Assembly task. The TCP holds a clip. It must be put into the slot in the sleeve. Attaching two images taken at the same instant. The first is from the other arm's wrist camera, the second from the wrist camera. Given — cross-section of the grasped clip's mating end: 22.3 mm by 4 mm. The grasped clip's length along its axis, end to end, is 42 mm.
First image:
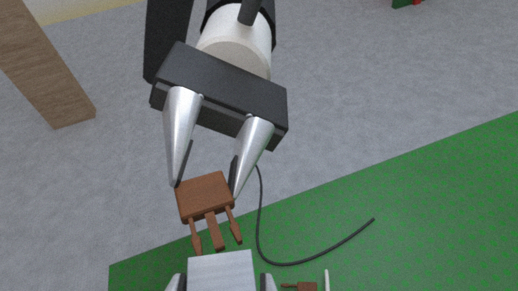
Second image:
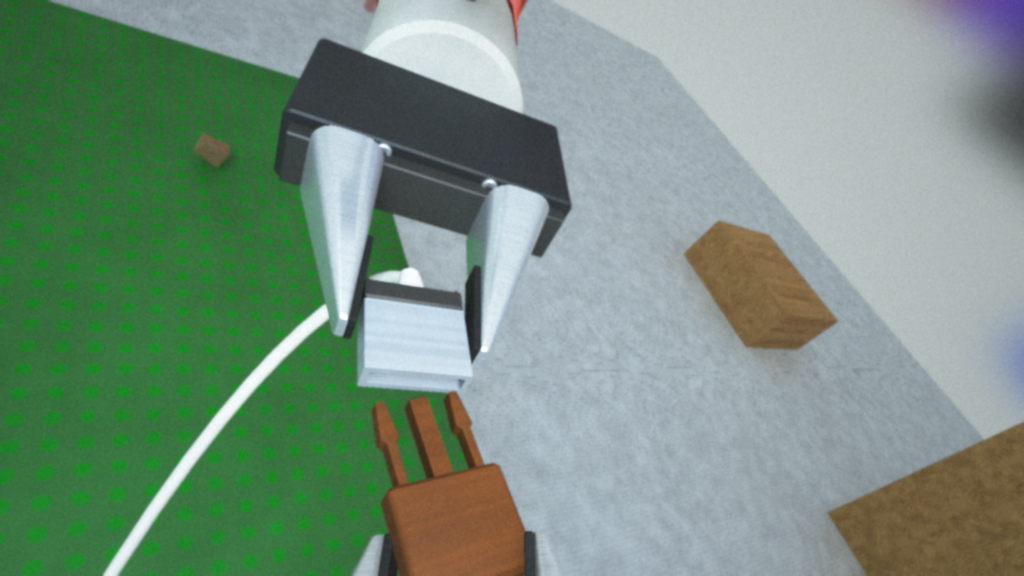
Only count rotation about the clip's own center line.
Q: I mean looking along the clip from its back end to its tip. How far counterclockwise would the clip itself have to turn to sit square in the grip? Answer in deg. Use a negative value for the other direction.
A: 27
